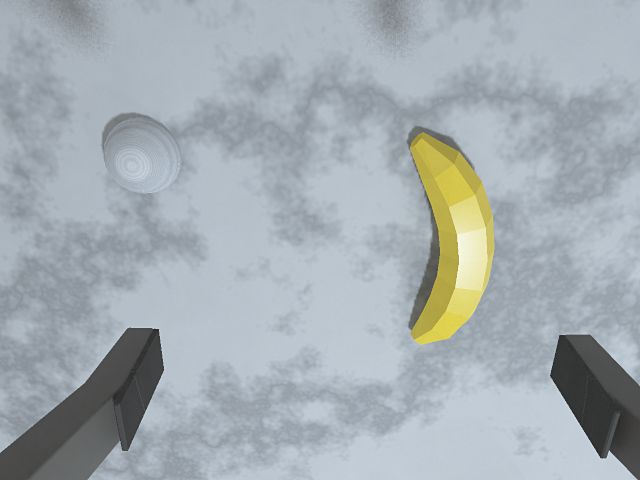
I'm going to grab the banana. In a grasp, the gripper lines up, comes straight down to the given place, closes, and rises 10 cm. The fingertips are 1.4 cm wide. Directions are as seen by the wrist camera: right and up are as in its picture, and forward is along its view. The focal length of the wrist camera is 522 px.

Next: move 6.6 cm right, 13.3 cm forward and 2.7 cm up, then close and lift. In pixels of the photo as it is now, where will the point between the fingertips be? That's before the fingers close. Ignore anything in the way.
(464, 246)

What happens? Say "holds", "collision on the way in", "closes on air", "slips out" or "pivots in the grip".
holds
